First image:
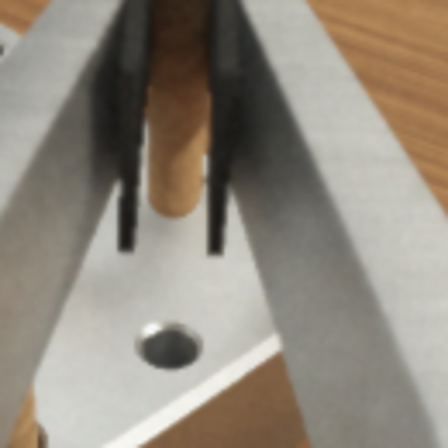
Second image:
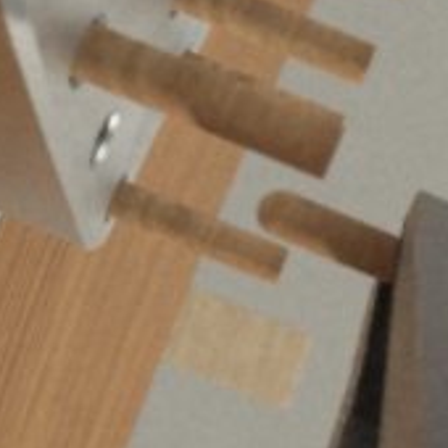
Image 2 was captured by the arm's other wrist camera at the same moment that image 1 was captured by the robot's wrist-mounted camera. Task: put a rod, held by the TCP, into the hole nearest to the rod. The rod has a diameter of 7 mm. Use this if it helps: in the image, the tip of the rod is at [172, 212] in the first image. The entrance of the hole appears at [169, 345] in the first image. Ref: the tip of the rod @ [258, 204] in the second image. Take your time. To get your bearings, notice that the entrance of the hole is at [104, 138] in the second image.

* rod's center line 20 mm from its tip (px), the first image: [178, 81]
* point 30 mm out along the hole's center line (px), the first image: [177, 179]
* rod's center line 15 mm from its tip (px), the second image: [352, 243]
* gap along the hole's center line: 25.5 mm
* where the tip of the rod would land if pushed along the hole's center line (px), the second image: [102, 138]
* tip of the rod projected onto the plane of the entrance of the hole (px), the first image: [166, 351]
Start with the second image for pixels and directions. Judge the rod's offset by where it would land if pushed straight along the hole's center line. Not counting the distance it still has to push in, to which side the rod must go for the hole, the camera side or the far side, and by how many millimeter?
To the far side, 1.3 mm.
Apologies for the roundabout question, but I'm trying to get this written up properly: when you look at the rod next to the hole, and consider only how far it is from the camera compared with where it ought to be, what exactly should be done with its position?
Move it farther from the camera
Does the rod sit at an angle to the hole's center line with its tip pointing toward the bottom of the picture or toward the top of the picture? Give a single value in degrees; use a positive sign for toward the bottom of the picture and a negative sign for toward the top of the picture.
0
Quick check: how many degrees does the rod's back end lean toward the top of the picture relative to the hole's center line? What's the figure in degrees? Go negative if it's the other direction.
0
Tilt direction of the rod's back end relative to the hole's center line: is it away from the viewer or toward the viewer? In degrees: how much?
0°
